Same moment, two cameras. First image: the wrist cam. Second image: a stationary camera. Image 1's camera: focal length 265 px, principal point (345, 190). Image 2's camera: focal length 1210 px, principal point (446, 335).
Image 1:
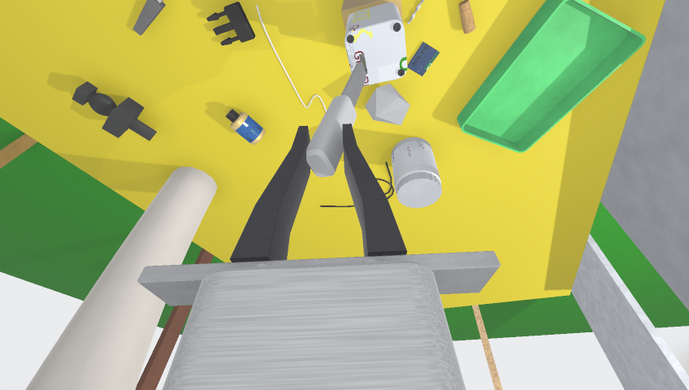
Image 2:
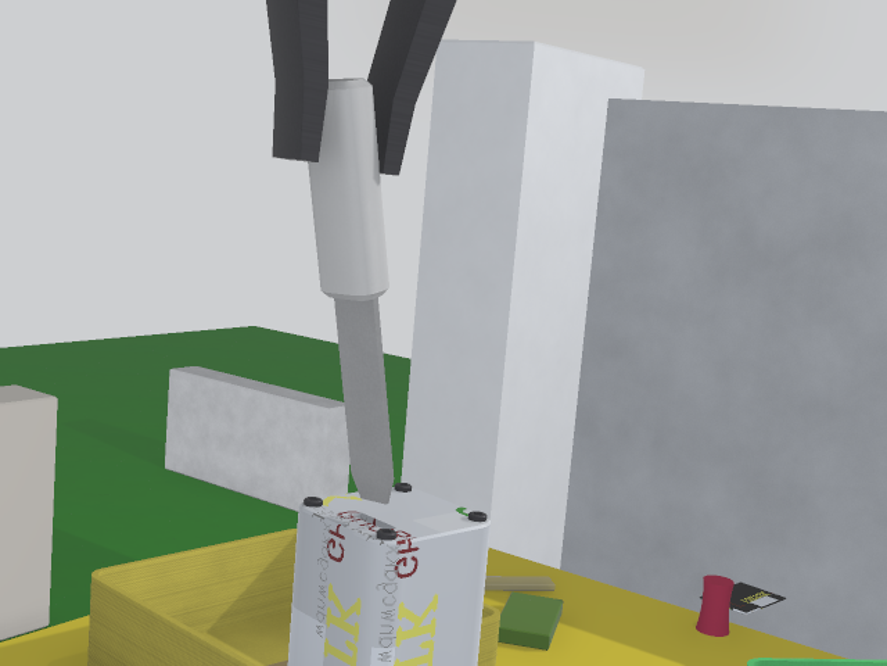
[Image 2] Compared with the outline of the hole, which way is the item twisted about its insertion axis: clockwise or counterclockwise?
It's twisted counterclockwise.

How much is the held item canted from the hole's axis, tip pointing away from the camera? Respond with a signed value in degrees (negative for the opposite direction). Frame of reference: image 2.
7

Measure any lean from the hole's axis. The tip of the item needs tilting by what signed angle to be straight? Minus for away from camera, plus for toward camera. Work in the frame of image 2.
+7°

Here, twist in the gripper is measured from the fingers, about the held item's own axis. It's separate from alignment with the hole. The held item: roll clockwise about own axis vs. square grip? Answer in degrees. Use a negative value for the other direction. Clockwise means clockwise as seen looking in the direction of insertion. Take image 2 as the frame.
-23

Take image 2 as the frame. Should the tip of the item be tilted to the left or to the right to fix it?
The tip should be tilted to the left.

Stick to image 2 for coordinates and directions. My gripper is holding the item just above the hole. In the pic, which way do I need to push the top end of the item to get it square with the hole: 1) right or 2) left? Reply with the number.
1
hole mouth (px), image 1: (363, 64)
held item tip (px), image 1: (363, 67)
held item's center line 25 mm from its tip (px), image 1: (357, 81)
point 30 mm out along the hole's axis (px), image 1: (363, 80)
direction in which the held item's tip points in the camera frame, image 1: [0.24, -0.73, 0.64]
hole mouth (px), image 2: (372, 521)
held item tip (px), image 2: (374, 500)
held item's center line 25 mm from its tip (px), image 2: (367, 421)
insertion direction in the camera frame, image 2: [-0.08, 0.99, 0.15]
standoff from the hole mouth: 6.2 mm
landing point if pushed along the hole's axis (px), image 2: (373, 521)
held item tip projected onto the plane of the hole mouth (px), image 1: (363, 64)

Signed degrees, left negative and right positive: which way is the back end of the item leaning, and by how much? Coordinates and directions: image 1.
-11°

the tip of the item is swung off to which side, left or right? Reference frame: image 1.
right
